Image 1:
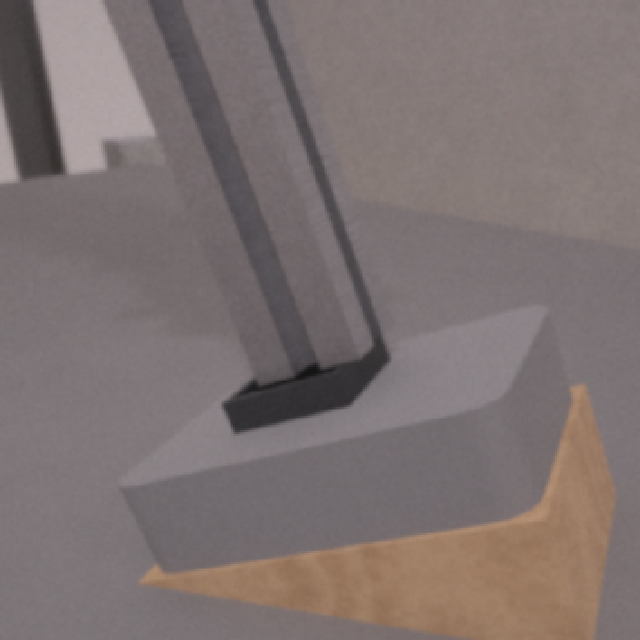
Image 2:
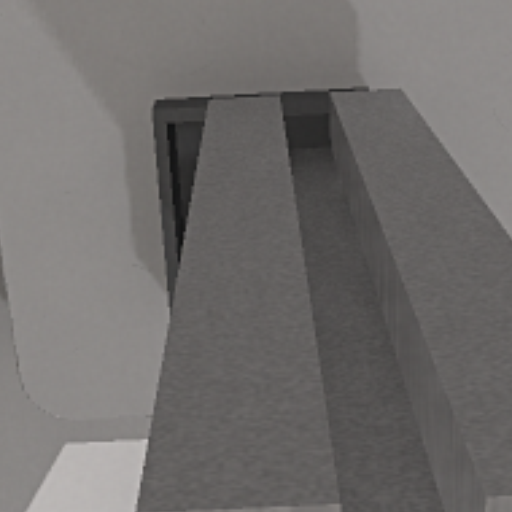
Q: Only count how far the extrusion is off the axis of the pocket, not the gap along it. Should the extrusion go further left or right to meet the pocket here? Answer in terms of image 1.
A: left

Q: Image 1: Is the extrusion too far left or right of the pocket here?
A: right

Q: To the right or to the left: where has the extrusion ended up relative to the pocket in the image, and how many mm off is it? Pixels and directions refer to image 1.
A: To the right, 8 mm
